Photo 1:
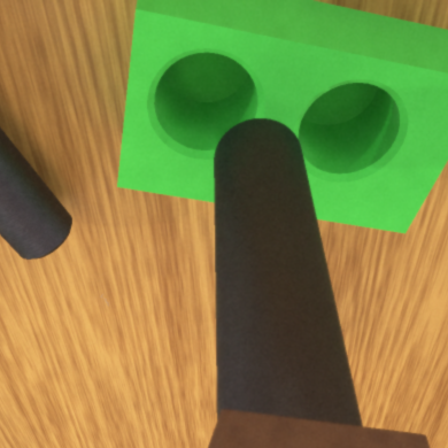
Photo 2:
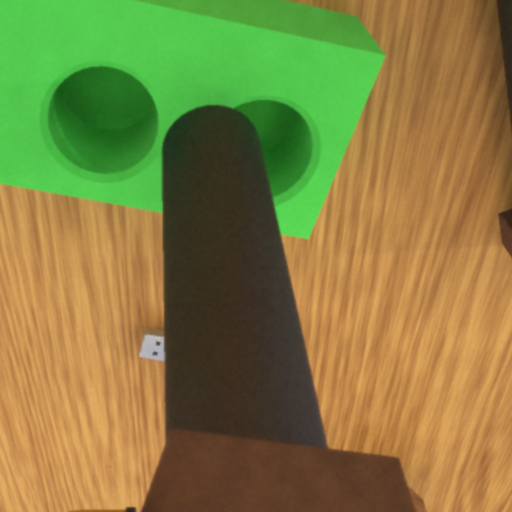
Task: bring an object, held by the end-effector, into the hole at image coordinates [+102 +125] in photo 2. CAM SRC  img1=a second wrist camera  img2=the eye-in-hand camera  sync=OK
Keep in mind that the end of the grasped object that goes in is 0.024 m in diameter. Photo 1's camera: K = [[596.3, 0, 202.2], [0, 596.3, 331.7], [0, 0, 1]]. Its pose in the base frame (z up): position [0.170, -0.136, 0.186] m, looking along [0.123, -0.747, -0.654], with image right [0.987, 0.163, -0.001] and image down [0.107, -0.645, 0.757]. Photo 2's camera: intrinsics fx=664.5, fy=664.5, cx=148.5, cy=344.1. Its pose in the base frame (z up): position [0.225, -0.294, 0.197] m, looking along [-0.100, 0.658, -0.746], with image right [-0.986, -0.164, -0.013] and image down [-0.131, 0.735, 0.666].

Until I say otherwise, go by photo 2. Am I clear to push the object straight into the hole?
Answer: Not yet. Tilt the object's rear end 4 degrees toward the viewer, pivoting on its tip. Shift the object 27 mm to the left. Then guide it straight in.
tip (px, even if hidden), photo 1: (257, 156)
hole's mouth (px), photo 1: (349, 134)
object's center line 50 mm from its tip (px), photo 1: (270, 274)
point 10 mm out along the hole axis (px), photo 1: (355, 154)
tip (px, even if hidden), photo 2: (210, 147)
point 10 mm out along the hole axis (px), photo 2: (100, 142)
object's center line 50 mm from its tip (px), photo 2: (225, 278)
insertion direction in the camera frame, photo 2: [0.01, -0.67, 0.75]
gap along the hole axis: 12 mm
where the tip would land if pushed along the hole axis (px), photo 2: (207, 127)
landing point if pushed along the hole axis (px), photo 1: (255, 133)
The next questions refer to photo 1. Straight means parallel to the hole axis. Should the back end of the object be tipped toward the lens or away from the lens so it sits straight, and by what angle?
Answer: Away from the lens, 4°
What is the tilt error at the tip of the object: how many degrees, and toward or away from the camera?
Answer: 4° away from the camera
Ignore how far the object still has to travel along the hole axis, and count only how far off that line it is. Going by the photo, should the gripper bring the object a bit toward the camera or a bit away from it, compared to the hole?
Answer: A bit away from the camera, 8 mm.
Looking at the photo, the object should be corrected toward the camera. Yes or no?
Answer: No
